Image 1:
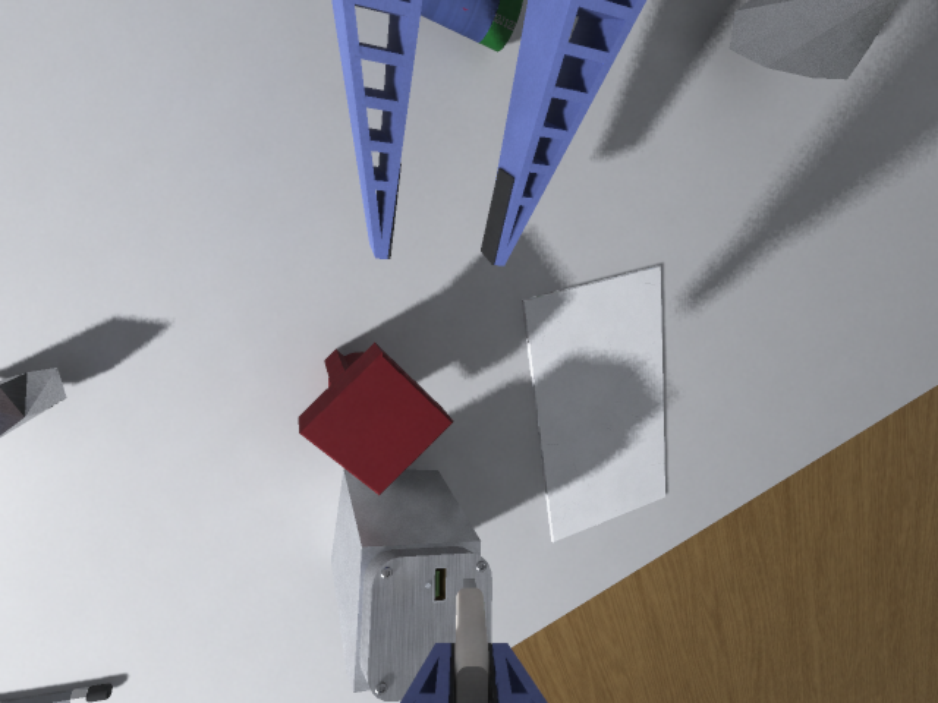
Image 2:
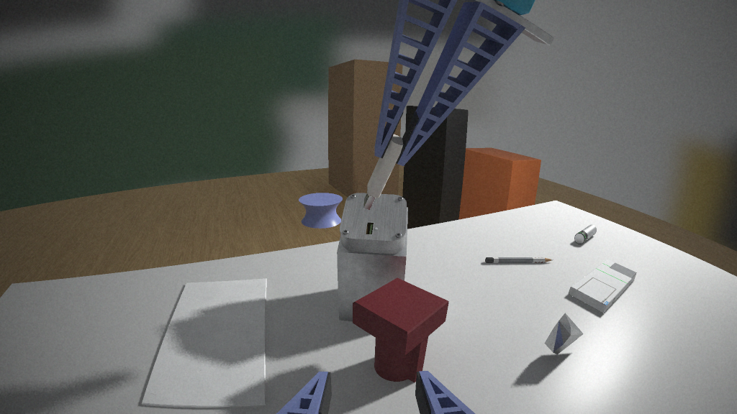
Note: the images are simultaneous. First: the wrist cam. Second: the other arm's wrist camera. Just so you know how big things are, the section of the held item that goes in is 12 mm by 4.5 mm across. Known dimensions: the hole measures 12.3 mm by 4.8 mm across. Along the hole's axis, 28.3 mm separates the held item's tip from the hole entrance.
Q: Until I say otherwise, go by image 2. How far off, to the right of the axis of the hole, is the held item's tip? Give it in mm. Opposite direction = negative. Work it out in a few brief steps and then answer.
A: Tip at (366, 204), hole at (369, 228)
Gap along the axis ≈ 28.3 mm
Pushed straight in, it lands at (368, 231)
Its miss has a component of 1.7 px to the left
Scale that way ≈ 1.3 px/mm
Offset = 1.7 / 1.3 = 1.3 mm
Answer: -1.3
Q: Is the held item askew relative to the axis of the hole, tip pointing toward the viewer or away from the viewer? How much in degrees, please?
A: Toward, 8 deg
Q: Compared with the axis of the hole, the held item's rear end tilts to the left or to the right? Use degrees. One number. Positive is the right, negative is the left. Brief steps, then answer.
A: Tip at (366, 204)
50 mm back along its center line: (395, 143)
If it were straight, that would be at (364, 144)
The difference has a component of 31.6 px to the right
At about 1.63 px/mm, that's 31.6 / 1.63 = 19.4 mm
Its rear end leans asin(19.4 / 50) = 23° that way, so its tip points to the left
Answer: 23
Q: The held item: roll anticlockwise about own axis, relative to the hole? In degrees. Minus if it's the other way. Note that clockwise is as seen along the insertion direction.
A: 3
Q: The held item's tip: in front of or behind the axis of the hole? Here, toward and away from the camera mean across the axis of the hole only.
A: In front
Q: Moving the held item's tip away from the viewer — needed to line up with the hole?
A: Yes
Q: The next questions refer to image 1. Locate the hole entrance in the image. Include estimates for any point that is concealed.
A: (440, 584)
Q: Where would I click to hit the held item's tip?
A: (469, 594)
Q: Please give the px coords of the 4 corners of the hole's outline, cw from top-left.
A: (435, 568), (446, 567), (445, 599), (434, 600)
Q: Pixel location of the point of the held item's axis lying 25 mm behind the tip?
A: (470, 633)
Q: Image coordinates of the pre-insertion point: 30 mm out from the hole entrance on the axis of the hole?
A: (468, 605)
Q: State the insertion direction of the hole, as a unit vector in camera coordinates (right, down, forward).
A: [-0.38, 0.15, 0.91]
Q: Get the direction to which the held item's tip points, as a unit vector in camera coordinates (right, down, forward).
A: [0.00, 0.00, 1.00]
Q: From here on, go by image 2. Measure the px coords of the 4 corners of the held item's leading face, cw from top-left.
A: (364, 198), (370, 200), (369, 210), (363, 208)
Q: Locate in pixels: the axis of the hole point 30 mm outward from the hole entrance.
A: (368, 199)
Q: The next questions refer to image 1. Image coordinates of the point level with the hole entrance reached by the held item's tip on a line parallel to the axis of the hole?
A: (442, 575)
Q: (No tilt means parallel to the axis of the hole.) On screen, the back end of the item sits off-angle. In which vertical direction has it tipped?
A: Down
